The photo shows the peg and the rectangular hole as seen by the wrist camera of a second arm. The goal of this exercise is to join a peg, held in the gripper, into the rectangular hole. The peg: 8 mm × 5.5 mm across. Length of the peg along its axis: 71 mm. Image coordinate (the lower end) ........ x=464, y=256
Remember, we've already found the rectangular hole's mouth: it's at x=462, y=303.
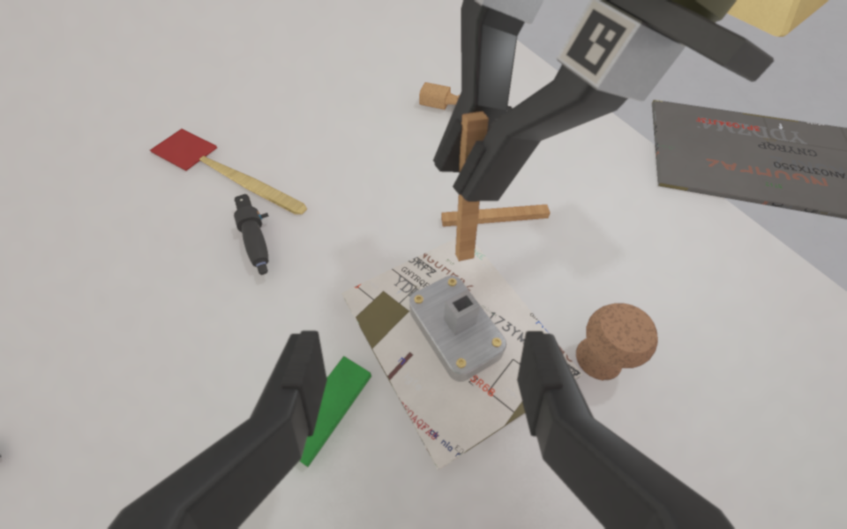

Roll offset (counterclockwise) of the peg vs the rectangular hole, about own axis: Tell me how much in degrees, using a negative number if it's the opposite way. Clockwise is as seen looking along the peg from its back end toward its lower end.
-15
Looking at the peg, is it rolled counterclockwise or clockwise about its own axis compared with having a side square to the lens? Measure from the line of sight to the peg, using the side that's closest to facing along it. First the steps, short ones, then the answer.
Across its lower end, its midline runs from x=456, y=258 to x=472, y=255
Square to the camera, that would run from x=456, y=256 to x=472, y=257
So it's rolled about 22° counterclockwise
Answer: counterclockwise
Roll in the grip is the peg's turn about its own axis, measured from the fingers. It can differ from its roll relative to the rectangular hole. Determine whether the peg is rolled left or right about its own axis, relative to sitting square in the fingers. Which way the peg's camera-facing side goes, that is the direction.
left
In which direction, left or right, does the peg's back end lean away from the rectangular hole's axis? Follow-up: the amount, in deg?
3° left
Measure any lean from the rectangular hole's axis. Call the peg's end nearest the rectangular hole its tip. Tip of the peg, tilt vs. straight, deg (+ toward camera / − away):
11°
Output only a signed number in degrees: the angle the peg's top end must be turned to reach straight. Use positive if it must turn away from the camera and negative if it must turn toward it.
-11
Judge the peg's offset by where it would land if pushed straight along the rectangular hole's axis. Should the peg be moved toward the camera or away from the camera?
toward the camera
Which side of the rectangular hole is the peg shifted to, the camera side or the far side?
The far side, 21.5 mm.
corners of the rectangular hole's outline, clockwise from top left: x=451, y=302, x=466, y=294, x=473, y=304, x=458, y=312
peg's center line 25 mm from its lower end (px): x=467, y=216
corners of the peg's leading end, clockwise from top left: x=454, y=254, x=470, y=251, x=474, y=259, x=458, y=262
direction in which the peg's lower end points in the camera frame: [0.02, 0.71, 0.70]
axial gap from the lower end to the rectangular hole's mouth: 7.5 mm
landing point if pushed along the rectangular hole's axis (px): x=463, y=265
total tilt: 11°
